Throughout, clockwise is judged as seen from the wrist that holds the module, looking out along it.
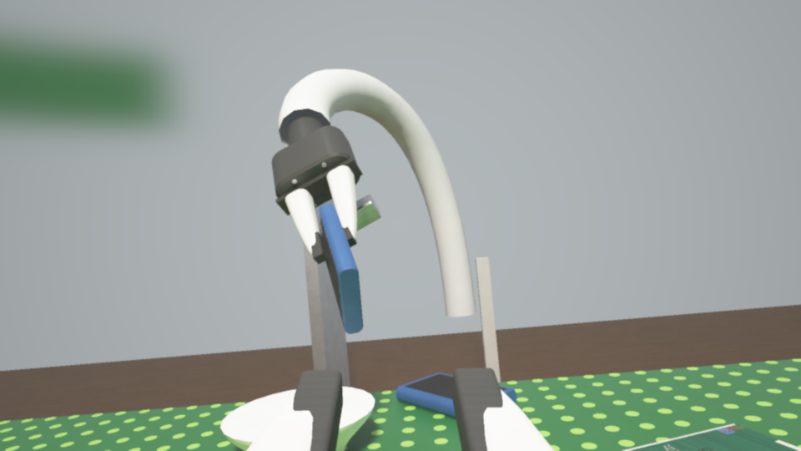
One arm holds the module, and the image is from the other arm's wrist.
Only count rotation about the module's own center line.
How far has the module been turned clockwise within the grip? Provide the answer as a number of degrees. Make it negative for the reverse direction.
-25
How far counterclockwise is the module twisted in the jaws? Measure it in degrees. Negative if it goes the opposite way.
25
